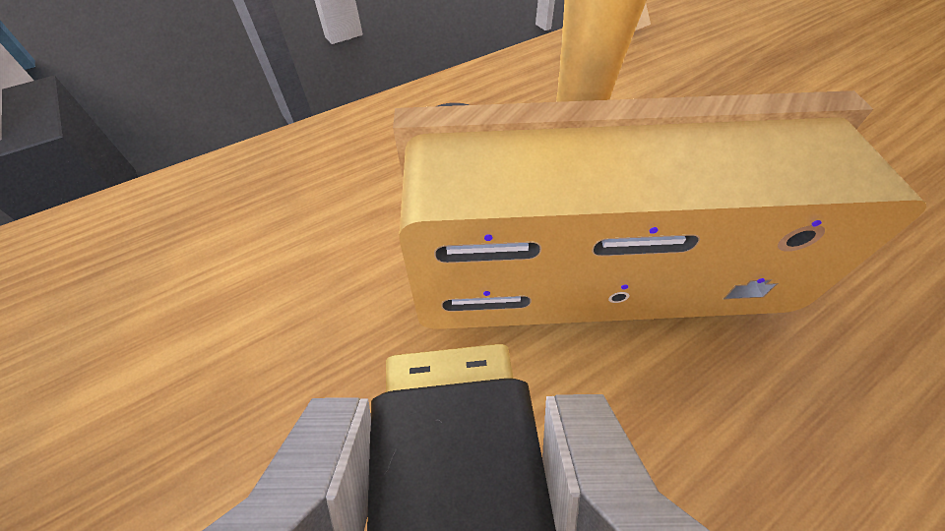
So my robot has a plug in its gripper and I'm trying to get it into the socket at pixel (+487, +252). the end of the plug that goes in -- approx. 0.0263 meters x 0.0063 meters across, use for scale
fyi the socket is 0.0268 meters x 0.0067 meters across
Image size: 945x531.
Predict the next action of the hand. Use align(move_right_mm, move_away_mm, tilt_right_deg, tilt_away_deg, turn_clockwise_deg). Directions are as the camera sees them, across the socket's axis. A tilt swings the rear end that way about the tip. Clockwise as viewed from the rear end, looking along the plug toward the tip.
align(10.6, 0.8, -4, 0, 0)
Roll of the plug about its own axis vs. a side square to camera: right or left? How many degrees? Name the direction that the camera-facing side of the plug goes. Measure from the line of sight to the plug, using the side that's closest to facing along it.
left, 1°
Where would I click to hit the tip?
x=447, y=355
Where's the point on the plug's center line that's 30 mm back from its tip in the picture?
x=460, y=514
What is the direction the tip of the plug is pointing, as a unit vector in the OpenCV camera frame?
[-0.11, -0.81, 0.58]
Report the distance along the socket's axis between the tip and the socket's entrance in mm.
28.0 mm
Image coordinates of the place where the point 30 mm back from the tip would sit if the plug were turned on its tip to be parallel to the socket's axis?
x=449, y=515
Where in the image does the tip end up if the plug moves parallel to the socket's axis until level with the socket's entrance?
x=446, y=252
